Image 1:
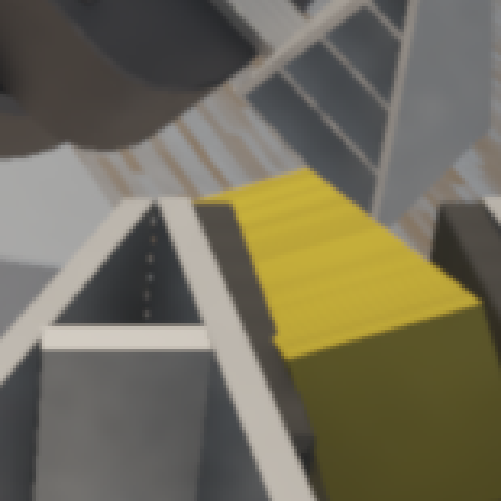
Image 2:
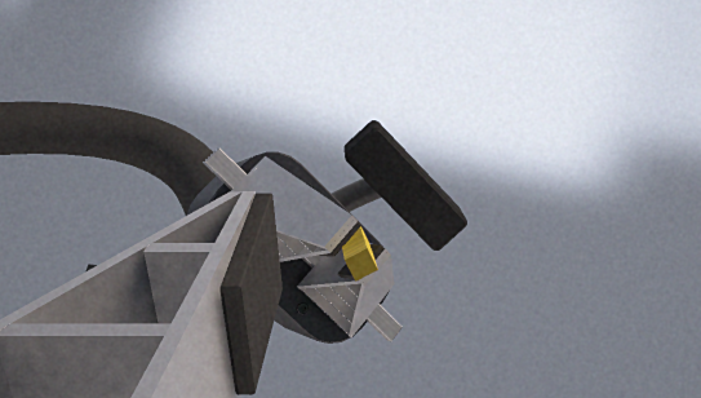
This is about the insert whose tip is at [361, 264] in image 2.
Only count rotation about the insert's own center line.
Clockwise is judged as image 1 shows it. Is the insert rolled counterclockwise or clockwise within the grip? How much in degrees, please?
17 deg counterclockwise
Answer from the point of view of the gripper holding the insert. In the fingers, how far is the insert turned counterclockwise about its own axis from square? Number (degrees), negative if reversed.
17
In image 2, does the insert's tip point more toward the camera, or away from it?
toward
